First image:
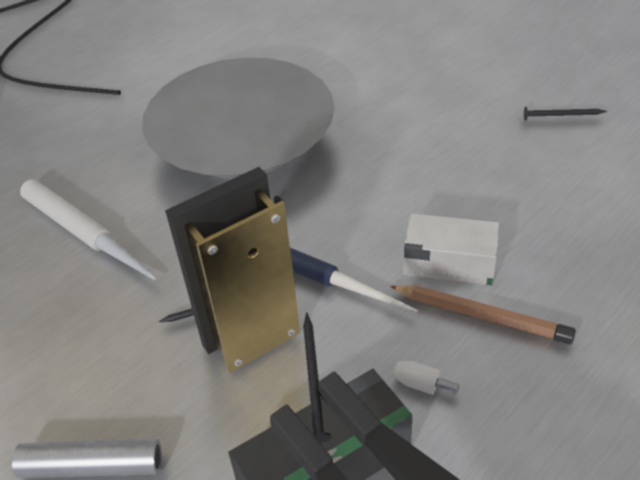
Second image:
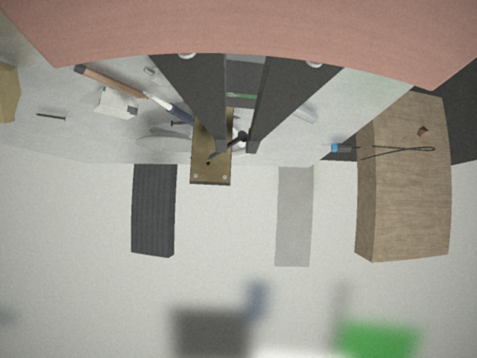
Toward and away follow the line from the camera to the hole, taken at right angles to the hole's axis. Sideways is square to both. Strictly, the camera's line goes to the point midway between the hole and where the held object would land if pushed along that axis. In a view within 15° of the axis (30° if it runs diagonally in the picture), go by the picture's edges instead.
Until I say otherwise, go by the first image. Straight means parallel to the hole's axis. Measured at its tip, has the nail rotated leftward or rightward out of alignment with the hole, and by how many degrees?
Rightward, 31°
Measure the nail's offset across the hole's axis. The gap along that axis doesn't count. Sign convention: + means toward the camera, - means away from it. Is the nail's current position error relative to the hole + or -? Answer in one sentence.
The error is +.
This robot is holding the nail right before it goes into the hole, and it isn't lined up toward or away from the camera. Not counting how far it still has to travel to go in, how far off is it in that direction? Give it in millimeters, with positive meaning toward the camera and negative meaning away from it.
+2 mm
